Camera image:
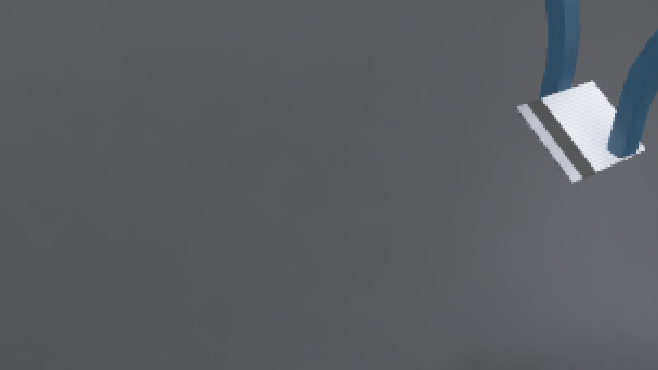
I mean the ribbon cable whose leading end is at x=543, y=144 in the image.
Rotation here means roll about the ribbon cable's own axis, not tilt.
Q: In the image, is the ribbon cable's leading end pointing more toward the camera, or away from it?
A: Toward
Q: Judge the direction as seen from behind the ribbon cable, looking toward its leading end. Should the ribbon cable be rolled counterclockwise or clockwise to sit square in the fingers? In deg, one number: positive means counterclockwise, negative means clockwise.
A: -25
